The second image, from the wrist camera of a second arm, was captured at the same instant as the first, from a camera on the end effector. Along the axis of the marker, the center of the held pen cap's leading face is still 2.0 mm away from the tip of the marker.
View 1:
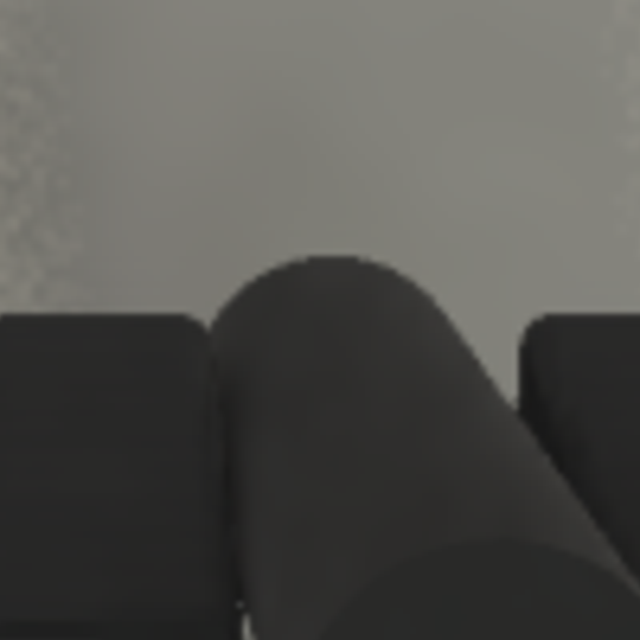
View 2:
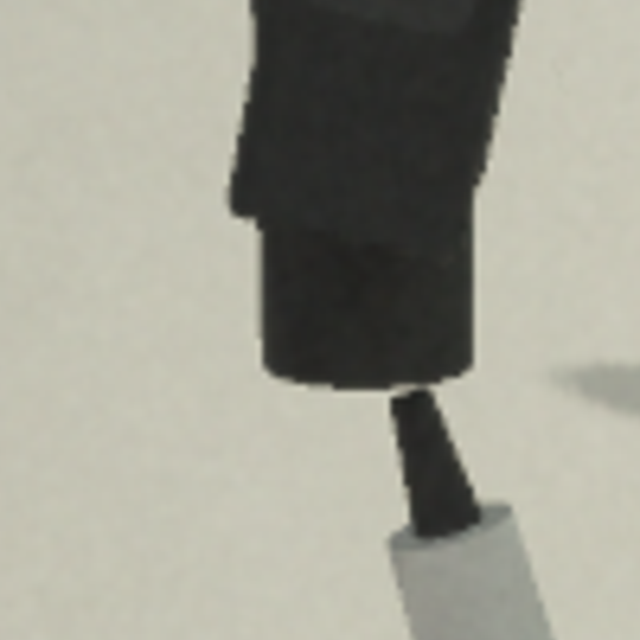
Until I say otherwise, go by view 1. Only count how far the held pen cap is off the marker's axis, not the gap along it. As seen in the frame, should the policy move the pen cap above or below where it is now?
Below

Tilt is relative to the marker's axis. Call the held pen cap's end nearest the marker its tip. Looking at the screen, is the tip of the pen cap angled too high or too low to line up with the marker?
Too high

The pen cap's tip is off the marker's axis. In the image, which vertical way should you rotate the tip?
Down
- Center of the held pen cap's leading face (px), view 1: (330, 392)
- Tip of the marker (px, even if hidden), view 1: (267, 446)
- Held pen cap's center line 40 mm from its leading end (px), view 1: (437, 620)
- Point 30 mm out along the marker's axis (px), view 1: (317, 418)
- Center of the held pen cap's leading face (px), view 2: (368, 366)
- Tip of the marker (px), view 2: (410, 395)
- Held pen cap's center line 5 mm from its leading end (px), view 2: (367, 292)
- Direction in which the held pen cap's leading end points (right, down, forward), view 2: [-0.01, 0.95, 0.31]
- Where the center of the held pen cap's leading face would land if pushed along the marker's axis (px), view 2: (376, 394)
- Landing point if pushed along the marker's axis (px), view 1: (326, 394)

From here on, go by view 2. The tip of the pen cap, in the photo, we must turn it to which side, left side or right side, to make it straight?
right

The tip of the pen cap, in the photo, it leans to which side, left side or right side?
left
